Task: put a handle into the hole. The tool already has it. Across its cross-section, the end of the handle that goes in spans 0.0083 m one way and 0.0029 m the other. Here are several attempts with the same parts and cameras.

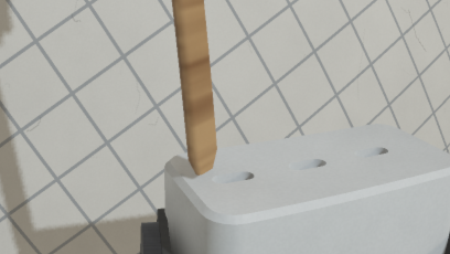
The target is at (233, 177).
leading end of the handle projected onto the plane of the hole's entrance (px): (204, 178)
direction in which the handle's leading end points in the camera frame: [0.13, 0.96, 0.23]

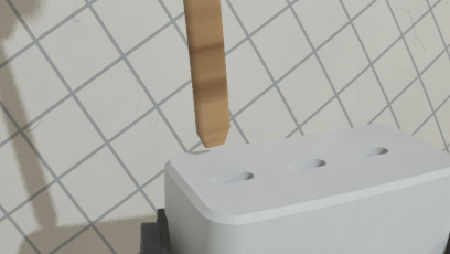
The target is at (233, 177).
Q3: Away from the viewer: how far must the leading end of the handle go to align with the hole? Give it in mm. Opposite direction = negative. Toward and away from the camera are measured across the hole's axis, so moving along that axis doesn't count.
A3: -10.8
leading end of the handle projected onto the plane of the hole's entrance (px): (214, 158)
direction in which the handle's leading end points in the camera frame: [0.14, 0.94, 0.33]

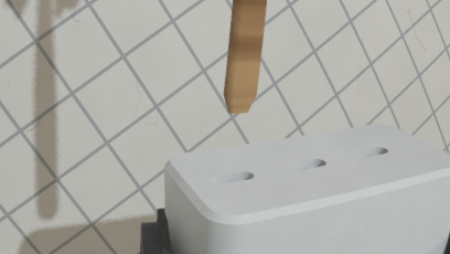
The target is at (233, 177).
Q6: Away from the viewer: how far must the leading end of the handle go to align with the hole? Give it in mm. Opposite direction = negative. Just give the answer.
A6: -4.5
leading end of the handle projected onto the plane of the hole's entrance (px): (236, 169)
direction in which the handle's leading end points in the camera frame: [-0.06, 0.97, 0.22]

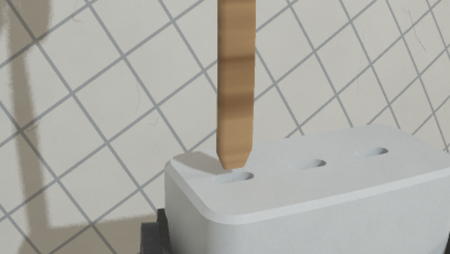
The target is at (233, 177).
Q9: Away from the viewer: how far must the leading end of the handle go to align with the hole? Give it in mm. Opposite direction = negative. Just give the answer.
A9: 0.0
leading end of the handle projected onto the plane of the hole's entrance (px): (233, 177)
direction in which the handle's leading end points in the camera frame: [0.03, 0.97, 0.24]

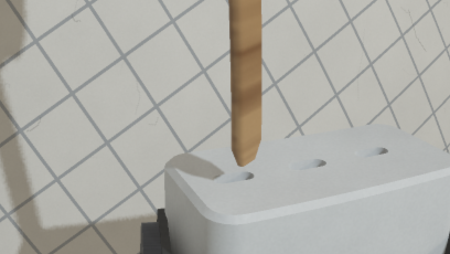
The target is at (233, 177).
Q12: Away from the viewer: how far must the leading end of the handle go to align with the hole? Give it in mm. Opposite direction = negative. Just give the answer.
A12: 5.7
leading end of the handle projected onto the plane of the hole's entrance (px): (245, 189)
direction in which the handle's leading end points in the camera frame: [0.08, 0.94, 0.33]

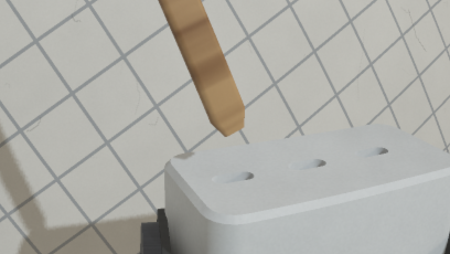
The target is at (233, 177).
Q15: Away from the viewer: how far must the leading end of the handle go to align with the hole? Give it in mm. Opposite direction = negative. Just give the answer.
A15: -0.2
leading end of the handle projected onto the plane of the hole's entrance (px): (232, 177)
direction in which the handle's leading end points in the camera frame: [0.41, 0.90, 0.16]
